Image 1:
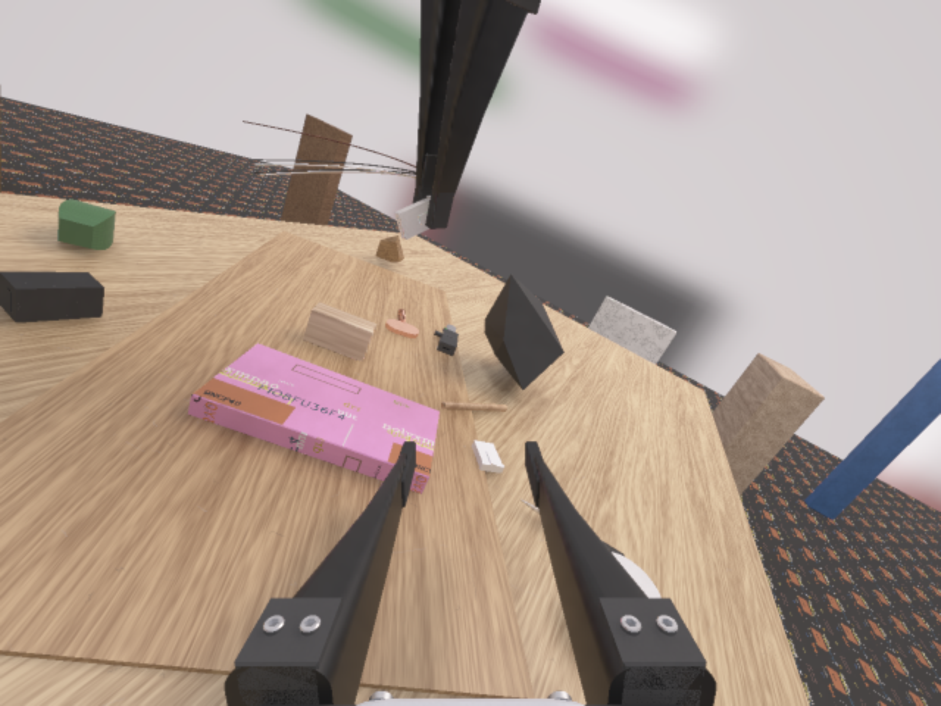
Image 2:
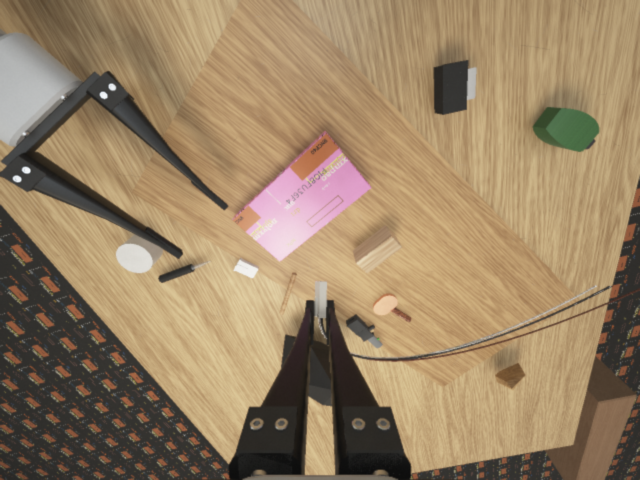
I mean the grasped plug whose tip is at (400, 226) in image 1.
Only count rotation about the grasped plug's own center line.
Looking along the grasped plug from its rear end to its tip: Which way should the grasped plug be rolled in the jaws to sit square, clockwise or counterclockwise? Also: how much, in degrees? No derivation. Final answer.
13° counterclockwise

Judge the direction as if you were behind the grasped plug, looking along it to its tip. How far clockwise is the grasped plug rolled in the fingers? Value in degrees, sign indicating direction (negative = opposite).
13
